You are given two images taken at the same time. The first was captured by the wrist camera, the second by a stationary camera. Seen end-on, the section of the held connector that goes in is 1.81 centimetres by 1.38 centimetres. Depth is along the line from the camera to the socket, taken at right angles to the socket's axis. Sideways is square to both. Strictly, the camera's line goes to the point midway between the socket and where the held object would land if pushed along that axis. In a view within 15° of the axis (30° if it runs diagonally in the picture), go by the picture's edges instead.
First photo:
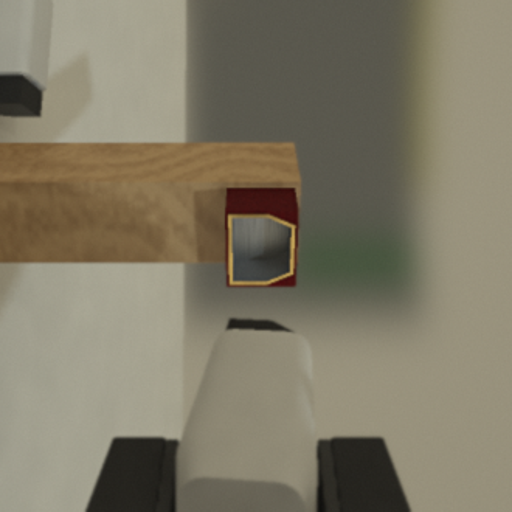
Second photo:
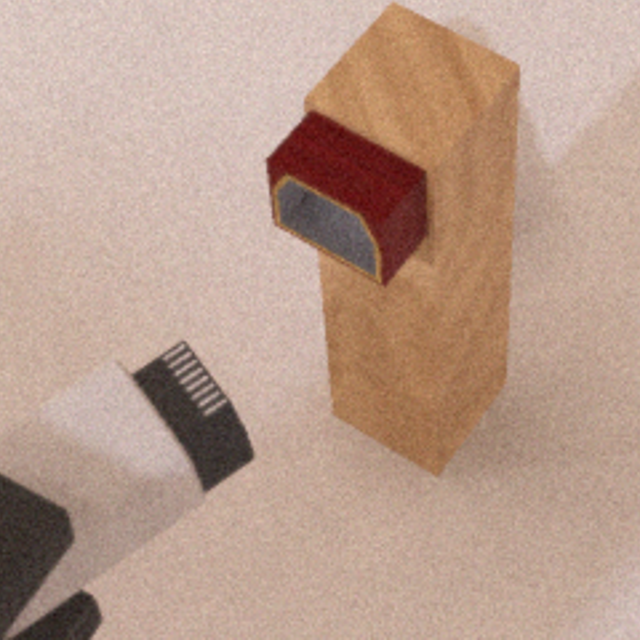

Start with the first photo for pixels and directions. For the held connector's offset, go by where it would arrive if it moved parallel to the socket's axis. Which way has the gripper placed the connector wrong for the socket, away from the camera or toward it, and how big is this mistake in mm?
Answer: Away from the camera, 4 mm.

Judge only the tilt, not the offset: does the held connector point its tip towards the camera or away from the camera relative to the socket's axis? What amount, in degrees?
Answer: 20 degrees away

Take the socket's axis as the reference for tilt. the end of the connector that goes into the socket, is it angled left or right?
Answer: right

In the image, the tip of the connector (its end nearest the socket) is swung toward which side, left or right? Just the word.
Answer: right
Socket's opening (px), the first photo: (261, 250)
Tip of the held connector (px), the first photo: (264, 364)
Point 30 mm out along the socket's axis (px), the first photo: (264, 339)
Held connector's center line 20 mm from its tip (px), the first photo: (257, 422)
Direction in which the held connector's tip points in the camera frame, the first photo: [0.09, -0.07, 0.99]
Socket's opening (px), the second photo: (325, 224)
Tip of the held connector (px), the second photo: (215, 392)
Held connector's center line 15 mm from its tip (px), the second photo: (126, 452)
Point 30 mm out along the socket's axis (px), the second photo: (204, 366)
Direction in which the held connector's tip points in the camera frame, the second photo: [0.79, -0.51, 0.34]
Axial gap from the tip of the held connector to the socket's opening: 33 mm
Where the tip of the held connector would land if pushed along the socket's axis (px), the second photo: (346, 236)
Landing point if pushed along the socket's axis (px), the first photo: (260, 263)

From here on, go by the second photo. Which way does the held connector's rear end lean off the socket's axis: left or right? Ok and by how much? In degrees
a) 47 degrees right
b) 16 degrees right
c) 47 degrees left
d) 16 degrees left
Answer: d

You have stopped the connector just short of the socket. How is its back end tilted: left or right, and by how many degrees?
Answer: Left, 16°
